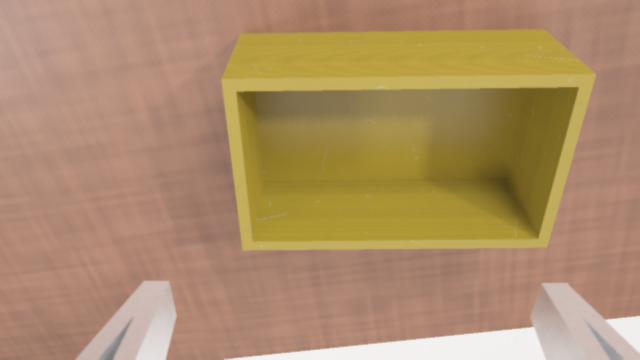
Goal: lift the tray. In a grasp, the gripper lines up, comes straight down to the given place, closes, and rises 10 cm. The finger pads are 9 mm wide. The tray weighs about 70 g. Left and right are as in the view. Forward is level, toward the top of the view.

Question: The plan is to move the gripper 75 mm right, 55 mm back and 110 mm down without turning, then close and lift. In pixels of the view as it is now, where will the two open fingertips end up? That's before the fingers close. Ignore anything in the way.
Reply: (440, 197) and (597, 198)

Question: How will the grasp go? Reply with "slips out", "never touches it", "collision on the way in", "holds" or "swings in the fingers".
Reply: collision on the way in
